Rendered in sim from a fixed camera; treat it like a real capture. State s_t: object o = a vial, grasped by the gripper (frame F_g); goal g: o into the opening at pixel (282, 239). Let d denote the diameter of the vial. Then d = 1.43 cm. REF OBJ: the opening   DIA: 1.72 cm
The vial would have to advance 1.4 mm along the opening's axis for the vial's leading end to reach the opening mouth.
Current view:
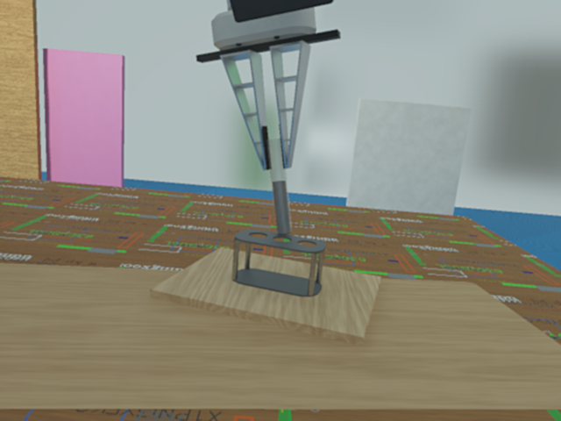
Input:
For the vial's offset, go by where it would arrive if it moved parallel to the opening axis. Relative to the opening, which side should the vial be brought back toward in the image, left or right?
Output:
Left
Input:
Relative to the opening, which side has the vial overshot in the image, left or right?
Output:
Right
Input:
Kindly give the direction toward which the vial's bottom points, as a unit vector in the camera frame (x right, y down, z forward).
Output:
[0.10, 0.98, 0.15]
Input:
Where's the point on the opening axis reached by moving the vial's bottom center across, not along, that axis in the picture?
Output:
(282, 237)
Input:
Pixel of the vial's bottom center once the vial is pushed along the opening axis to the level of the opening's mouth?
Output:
(284, 234)
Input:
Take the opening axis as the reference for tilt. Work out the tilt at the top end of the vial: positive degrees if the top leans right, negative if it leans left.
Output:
-11°
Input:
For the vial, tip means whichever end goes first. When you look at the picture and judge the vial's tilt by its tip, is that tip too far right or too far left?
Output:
The tip is too far right.
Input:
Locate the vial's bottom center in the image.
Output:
(284, 233)
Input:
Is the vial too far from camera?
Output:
Yes
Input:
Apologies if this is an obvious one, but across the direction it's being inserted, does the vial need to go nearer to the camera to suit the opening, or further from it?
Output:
nearer
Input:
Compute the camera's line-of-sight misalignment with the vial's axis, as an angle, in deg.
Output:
78
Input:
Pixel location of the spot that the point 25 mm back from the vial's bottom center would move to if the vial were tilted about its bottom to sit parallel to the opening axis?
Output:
(286, 206)
